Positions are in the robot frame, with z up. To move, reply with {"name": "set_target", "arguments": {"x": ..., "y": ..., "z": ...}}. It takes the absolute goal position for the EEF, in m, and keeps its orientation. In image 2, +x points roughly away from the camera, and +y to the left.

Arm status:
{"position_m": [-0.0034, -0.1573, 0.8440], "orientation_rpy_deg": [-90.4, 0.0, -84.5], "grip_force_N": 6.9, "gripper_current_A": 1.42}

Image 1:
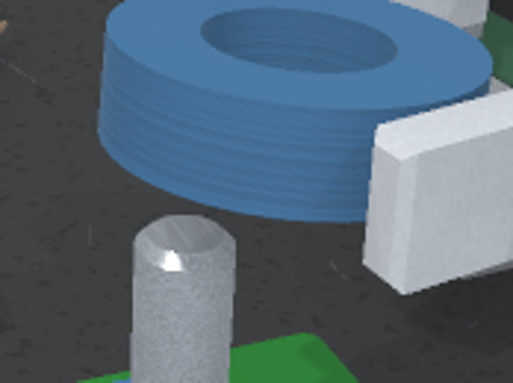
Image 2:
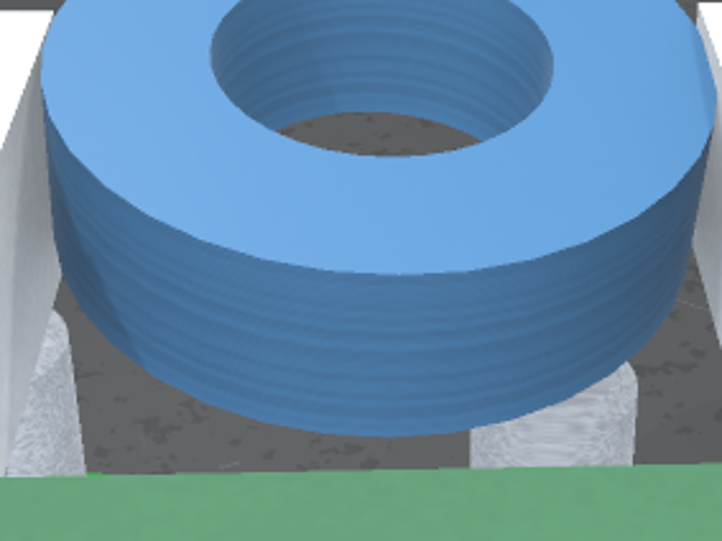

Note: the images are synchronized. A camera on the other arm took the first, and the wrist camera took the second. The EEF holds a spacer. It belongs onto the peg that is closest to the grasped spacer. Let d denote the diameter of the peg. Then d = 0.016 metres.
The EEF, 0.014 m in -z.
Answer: {"name": "set_target", "arguments": {"x": -0.0034, "y": -0.1573, "z": 0.8300}}
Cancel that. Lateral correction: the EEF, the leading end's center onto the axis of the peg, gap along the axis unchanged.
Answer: {"name": "set_target", "arguments": {"x": 0.0040, "y": -0.1735, "z": 0.8440}}
